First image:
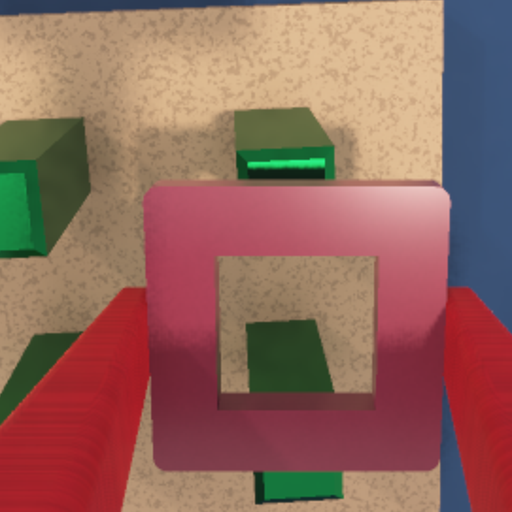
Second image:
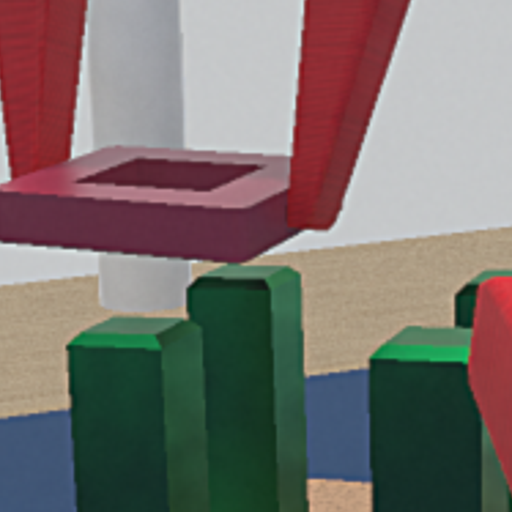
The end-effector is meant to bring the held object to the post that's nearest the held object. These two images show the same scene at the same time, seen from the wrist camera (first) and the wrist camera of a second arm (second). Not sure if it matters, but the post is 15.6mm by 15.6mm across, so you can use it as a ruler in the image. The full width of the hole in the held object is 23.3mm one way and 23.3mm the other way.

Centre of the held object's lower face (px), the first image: [296, 320]
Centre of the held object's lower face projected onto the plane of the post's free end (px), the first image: [291, 296]
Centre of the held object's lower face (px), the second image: [171, 225]
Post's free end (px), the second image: [133, 325]
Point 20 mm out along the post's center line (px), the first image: [295, 225]
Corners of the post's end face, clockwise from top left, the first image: [247, 162], [324, 158], [326, 234], [251, 238]
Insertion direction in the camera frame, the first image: [-0.06, -0.32, 0.95]
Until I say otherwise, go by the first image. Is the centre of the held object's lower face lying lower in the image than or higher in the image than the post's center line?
Lower
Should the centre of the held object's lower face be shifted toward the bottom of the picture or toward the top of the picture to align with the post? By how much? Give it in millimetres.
Up, 16.2 mm
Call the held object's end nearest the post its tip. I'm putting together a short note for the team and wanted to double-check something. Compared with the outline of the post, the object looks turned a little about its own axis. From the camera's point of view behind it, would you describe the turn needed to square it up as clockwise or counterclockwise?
Counterclockwise
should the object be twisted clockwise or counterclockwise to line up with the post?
counterclockwise
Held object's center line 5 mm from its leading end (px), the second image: [171, 193]
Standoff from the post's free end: 12.8 mm
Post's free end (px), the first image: [287, 198]
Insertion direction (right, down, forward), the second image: [0.06, 0.97, 0.22]
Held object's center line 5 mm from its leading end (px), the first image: [296, 328]
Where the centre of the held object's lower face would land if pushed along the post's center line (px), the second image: [175, 304]
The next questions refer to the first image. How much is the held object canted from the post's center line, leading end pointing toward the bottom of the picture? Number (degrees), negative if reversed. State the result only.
3
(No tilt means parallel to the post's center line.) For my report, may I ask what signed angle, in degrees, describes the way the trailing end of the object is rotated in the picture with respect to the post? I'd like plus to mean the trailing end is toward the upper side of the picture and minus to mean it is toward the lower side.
+3°
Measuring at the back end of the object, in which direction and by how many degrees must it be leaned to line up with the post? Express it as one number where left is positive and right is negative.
-4°
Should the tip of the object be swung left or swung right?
It should be swung left.
